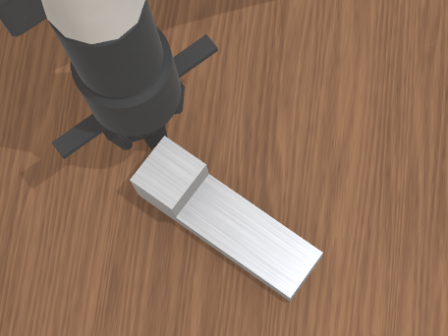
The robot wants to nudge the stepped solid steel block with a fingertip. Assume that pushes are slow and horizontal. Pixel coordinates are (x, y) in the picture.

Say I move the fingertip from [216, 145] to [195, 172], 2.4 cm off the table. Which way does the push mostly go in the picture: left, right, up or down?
down

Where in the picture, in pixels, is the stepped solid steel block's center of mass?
[213, 210]

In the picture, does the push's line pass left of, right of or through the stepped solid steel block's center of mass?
Left of it

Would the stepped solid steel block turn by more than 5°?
Yes
